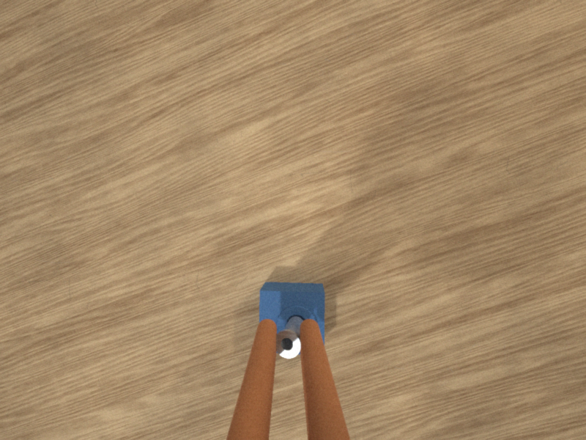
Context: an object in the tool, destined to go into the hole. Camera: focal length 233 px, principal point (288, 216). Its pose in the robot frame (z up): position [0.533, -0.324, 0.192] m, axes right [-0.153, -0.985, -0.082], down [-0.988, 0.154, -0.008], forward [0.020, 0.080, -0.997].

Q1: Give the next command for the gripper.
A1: Tilt the object's back end 9° right, pivoting on its tip. Shift the object 0.003 m farther from the camera. Then guide it straight in.
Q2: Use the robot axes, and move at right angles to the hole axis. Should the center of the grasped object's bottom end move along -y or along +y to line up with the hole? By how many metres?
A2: +y, 0.001 m
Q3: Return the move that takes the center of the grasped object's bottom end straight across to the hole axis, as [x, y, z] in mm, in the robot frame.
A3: [-3.2, 0.6, 0.0]
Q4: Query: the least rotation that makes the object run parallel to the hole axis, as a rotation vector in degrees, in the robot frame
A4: [9, -2, 0]
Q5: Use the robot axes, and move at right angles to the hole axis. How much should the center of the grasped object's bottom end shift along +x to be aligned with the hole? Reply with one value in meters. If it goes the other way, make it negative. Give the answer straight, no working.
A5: -0.003
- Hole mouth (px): (296, 326)
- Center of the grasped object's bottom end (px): (296, 324)
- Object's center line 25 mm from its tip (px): (287, 343)
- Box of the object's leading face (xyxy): [288, 316, 304, 333]
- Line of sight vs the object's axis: 26°
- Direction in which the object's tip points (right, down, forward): [0.24, 0.02, 0.97]
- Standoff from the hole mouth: 0.005 m
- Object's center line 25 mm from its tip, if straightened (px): (294, 344)
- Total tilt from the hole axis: 9°
